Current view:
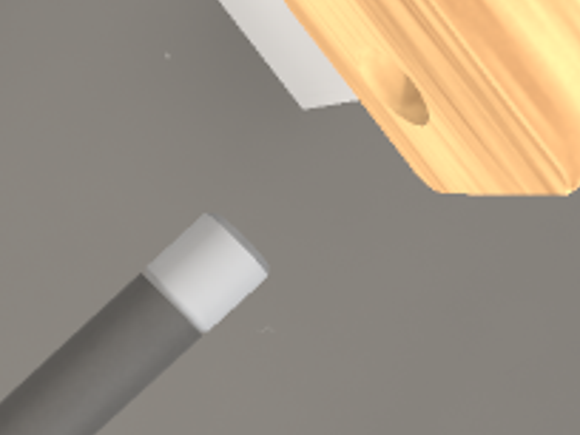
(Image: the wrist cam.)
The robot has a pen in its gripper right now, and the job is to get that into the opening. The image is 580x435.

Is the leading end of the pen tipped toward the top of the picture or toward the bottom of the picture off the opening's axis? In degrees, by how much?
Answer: Up, 5°

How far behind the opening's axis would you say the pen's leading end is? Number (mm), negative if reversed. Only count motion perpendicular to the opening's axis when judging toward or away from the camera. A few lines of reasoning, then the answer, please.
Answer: Leading end at [241, 239], opening at [391, 85]
Gap along the axis ≈ 22.9 mm
Pushed straight in, it lands at [388, 126]
Its miss has a component of 29.7 px away from the viewer
Scale that way ≈ 2.83 px/mm
Offset = 29.7 / 2.83 = 10.5 mm
Answer: 10.5

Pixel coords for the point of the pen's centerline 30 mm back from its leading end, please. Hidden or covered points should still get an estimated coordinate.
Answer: [64, 402]

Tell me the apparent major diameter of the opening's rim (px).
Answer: 103 px

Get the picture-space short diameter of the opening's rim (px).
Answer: 36 px

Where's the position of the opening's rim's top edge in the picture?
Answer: [357, 47]

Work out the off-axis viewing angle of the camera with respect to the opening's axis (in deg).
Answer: 71°

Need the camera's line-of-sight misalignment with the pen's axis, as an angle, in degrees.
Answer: 85°

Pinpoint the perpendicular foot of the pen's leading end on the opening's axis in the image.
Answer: [236, 205]

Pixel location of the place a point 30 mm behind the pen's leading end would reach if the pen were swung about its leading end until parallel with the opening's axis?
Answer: [50, 386]
